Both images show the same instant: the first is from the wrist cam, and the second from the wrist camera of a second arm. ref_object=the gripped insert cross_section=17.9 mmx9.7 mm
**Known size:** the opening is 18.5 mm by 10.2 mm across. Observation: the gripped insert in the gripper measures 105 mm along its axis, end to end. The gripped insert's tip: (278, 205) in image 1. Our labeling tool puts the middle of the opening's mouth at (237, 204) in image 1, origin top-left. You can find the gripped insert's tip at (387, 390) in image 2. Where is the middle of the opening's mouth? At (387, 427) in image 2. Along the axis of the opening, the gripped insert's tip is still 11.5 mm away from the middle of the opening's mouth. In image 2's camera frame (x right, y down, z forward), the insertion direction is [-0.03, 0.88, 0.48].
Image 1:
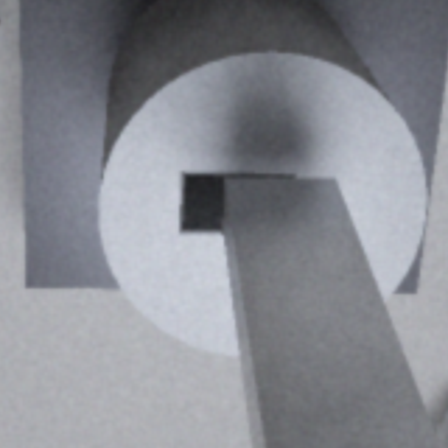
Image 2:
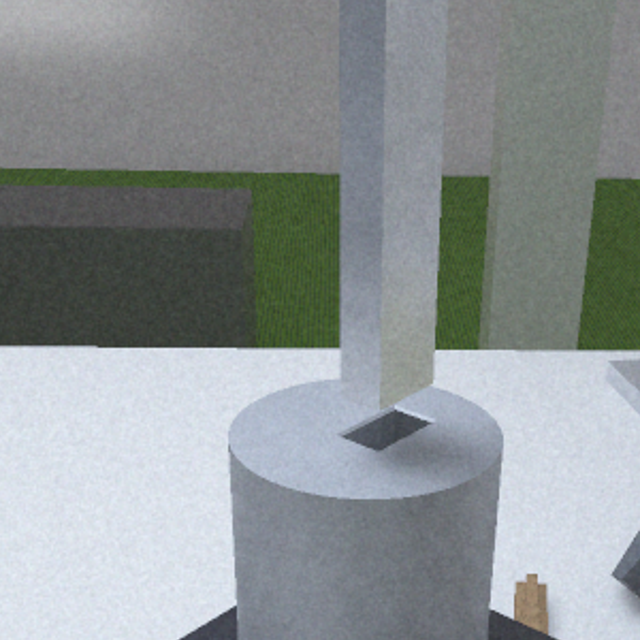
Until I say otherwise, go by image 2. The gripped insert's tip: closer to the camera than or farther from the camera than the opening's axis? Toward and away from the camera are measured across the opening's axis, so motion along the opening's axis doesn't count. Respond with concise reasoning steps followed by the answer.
Image 2: tip at (387, 390), opening at (387, 427)
Image 1: tip at (278, 205), opening at (237, 204)
Let g be the gap along the axis, d the offset away from image 2's camera, and s the offset to the right in image 2
s ≈ 0.0 mm
In image 2 it looks 7.3 mm out along the axis: 0.9 g + 0.43 d = 7.3
In image 1 it looks 6.5 mm across the axis (right is positive): -0.91 d - 0.4 s = 6.5
Solving: g = 11.5 mm, d = -7.1 mm
Final answer: Closer
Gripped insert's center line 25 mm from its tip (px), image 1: (295, 273)
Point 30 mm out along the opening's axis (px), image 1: (253, 278)
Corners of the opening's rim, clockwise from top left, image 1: (184, 174), (292, 177), (288, 232), (182, 230)
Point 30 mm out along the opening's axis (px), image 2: (390, 289)
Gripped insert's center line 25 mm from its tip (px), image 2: (390, 267)
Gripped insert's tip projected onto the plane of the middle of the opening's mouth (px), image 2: (386, 442)
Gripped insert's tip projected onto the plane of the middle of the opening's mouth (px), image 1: (271, 180)

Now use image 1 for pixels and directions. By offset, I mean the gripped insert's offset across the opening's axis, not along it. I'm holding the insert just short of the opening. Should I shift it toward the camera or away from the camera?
I should shift it away from the camera.

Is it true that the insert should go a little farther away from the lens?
Yes

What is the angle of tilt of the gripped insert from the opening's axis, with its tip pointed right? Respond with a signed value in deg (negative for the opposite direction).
1
